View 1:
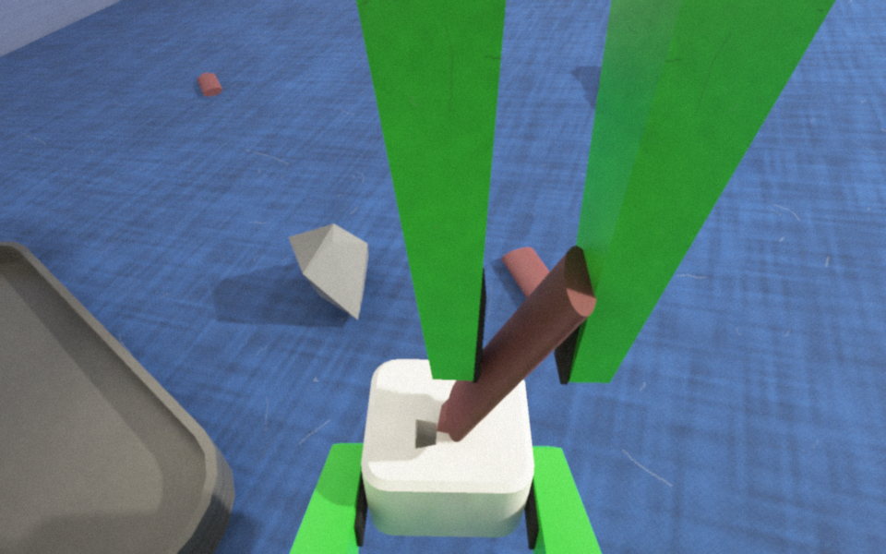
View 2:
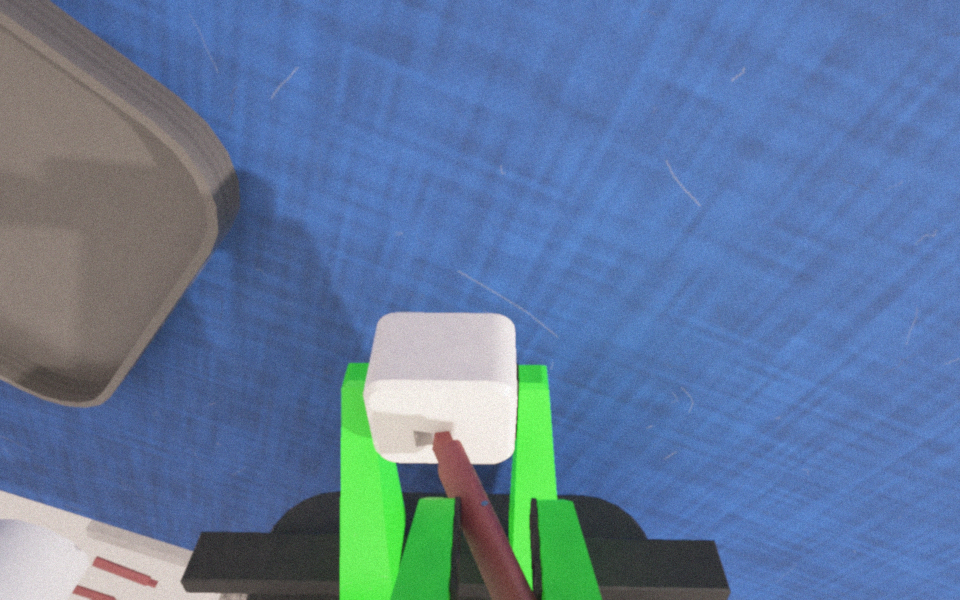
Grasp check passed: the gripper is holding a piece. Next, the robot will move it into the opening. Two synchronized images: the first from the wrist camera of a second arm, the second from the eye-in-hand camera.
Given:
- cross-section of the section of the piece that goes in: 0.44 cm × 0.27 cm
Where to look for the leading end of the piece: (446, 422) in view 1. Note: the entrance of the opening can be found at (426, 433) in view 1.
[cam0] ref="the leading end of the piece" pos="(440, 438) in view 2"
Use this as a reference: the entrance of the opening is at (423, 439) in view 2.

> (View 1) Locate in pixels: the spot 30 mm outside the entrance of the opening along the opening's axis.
(423, 285)
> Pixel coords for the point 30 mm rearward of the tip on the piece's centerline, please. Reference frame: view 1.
(563, 296)
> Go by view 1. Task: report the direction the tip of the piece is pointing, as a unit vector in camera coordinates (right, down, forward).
[-0.43, 0.63, 0.65]
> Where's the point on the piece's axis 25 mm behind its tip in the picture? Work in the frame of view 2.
(505, 580)
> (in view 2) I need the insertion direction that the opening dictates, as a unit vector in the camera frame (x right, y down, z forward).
[0.02, -0.68, 0.73]
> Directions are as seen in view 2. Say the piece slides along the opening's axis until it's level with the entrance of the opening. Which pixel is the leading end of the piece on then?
(440, 434)
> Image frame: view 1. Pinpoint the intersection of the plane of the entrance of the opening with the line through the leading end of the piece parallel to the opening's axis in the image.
(446, 424)
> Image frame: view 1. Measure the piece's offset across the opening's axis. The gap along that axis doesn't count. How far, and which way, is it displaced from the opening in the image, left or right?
3.0 mm right
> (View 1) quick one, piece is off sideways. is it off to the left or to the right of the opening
to the right
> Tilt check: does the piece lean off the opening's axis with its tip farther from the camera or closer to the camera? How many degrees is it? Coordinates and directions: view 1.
farther, 2.0°
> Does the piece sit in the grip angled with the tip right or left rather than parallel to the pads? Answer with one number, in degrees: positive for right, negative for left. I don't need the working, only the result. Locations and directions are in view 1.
-24.7
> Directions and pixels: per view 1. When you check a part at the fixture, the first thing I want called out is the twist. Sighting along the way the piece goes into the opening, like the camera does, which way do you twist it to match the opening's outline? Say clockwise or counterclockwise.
counterclockwise
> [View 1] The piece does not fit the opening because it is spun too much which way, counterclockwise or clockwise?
clockwise
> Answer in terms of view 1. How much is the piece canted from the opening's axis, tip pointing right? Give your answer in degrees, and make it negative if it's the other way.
-24.7
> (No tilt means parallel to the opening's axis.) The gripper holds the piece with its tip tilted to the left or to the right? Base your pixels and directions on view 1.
The tip is tilted to the left.
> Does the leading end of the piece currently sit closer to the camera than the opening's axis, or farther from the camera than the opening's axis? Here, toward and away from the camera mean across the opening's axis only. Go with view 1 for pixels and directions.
farther
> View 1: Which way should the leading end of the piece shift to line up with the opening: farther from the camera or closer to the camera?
closer
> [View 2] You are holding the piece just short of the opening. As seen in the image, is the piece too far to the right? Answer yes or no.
Yes
